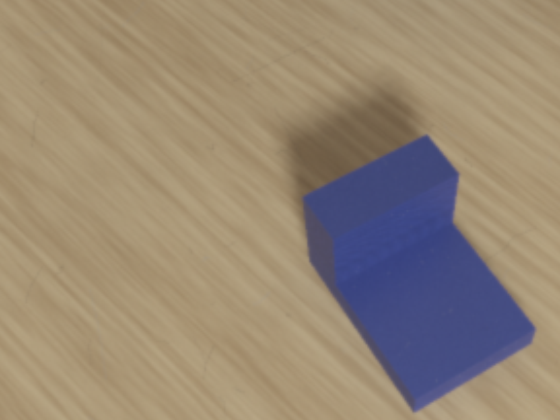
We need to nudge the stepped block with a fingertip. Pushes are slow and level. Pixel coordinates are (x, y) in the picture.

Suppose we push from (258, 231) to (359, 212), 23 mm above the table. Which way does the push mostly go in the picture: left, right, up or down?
right

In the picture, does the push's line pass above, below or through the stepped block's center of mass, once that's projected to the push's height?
Above it

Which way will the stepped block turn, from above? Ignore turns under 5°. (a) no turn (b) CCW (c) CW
c
